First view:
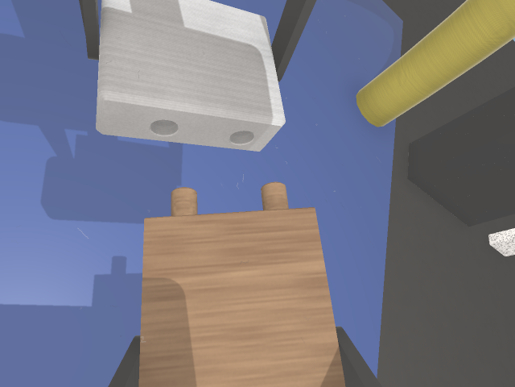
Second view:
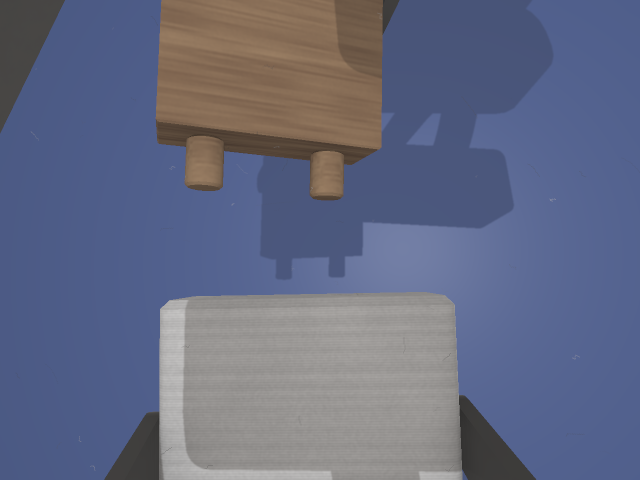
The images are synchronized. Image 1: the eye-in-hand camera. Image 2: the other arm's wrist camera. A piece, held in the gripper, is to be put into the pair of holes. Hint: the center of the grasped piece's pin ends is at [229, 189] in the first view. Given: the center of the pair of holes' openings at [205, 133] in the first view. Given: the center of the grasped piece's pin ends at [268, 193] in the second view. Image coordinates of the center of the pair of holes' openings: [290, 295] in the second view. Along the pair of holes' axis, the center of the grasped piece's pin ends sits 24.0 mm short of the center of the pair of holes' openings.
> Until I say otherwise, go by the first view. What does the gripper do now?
Tilt the piece's tail end 2° right, pivoting on its tip. Twist it 21° clockwise, as seen from its tail end. Shift the piece 6.2 mm left and 3.8 mm away from the camera. Then slide it straight in.
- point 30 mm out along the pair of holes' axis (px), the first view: [212, 212]
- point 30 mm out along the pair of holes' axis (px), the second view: [288, 173]
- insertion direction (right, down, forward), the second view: [0.02, 1.00, -0.07]
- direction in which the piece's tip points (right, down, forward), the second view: [-0.02, 1.00, -0.07]
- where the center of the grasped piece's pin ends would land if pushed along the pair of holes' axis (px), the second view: [269, 297]
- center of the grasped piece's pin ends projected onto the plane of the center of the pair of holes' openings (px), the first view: [222, 126]
